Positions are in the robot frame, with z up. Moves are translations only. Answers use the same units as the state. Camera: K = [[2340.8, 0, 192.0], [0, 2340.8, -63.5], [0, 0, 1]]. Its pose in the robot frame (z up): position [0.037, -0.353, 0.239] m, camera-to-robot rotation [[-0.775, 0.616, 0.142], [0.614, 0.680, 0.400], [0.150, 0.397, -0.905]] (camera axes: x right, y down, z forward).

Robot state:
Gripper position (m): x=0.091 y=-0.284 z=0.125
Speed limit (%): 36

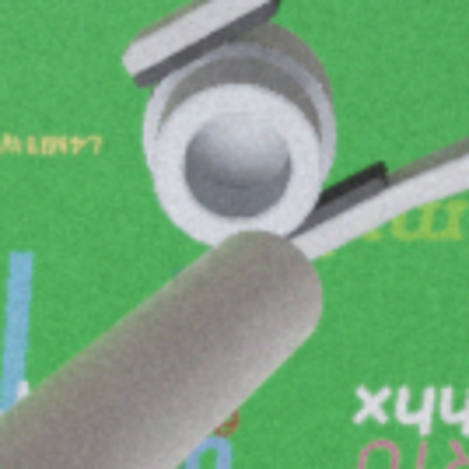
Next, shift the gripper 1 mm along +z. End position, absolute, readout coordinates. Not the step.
x=0.091 y=-0.284 z=0.126
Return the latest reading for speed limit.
36%
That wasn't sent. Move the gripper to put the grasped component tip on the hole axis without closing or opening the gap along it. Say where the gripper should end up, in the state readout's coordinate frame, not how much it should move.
x=0.095 y=-0.283 z=0.125
